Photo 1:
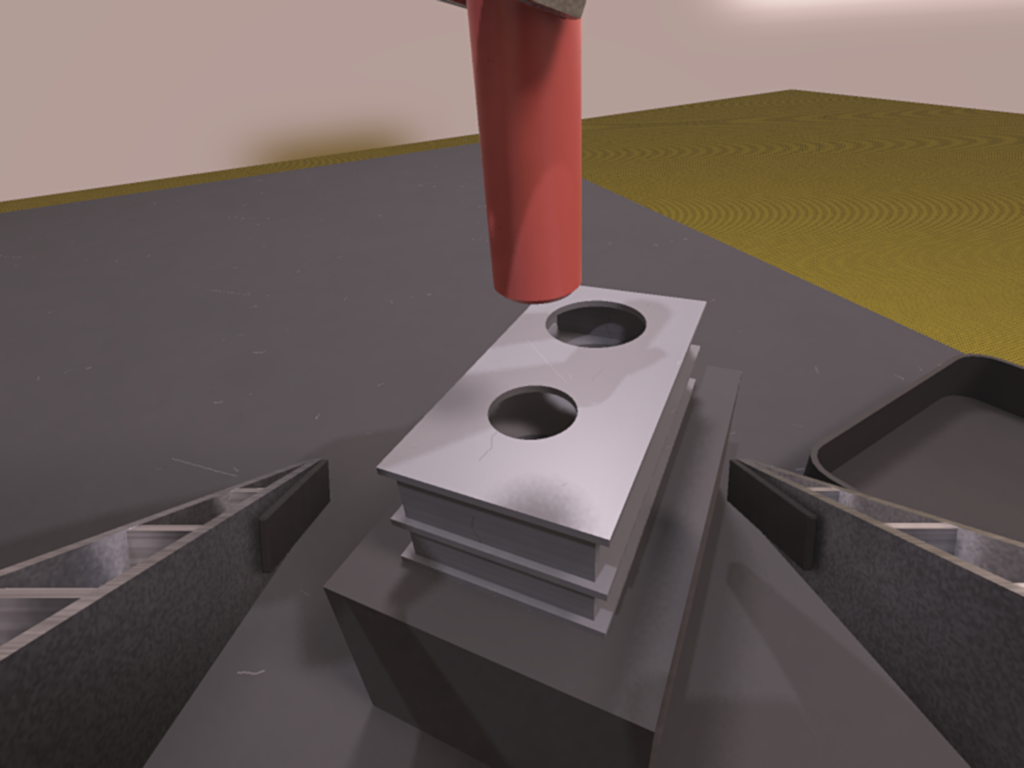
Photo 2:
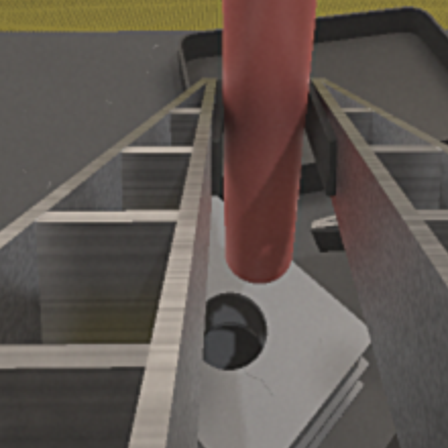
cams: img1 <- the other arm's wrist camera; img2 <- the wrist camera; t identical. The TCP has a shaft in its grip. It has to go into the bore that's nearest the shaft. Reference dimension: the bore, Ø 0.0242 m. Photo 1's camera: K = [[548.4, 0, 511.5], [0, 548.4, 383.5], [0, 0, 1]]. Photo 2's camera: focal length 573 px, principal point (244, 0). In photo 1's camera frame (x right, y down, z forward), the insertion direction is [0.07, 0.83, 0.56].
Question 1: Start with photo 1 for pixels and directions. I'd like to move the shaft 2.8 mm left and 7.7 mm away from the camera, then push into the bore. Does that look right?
Yes. It's already straight, so go ahead.

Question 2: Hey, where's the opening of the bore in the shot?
(532, 410)

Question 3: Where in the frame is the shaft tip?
(537, 288)

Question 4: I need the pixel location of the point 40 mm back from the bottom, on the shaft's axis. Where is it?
(527, 78)

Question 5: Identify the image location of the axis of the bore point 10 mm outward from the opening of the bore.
(530, 379)

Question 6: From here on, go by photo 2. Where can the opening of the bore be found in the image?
(229, 329)

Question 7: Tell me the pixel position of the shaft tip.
(258, 255)

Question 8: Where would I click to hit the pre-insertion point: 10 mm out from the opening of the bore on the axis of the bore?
(229, 311)

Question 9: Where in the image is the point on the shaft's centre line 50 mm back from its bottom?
(263, 125)

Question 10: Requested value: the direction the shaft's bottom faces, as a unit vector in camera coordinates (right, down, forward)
[-0.01, 0.84, 0.54]

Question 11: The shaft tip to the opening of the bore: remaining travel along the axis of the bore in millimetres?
38.9 mm

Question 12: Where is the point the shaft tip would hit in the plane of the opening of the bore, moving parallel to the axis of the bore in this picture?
(255, 329)

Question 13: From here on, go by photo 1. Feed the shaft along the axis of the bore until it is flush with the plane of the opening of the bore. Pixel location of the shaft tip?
(544, 428)
